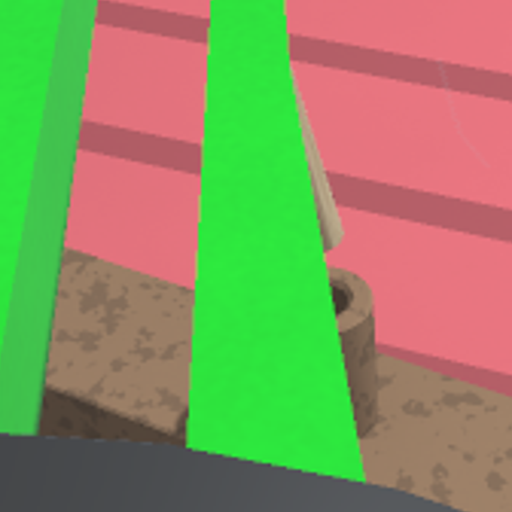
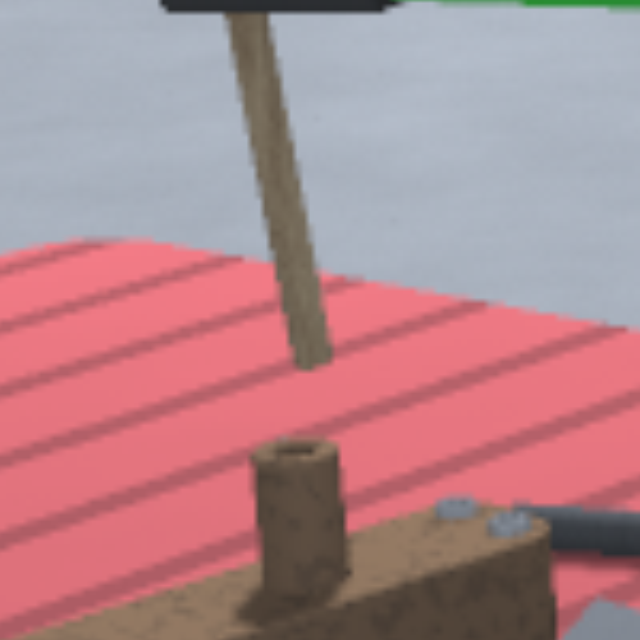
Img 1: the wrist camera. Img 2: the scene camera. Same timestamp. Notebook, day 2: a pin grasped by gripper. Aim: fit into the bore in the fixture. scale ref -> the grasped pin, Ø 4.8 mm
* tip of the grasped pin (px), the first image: (320, 237)
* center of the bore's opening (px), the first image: (323, 297)
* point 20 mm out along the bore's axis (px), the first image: (313, 143)
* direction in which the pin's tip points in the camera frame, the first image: [0.27, 0.85, 0.45]
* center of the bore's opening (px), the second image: (294, 449)
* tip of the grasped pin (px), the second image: (313, 360)
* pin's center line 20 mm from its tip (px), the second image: (283, 204)
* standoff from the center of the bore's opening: 10.9 mm
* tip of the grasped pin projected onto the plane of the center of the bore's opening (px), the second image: (322, 450)
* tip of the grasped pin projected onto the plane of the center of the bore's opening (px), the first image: (326, 320)

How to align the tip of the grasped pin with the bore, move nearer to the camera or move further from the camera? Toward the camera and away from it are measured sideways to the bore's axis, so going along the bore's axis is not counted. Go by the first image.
further

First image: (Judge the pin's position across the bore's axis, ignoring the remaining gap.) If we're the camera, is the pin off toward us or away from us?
toward us

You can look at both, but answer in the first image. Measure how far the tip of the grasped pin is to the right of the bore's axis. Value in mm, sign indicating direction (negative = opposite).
0.1

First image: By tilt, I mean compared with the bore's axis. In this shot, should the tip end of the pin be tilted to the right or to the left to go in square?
It should be tilted to the left.

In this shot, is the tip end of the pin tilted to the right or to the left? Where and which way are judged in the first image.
It's tilted to the right.
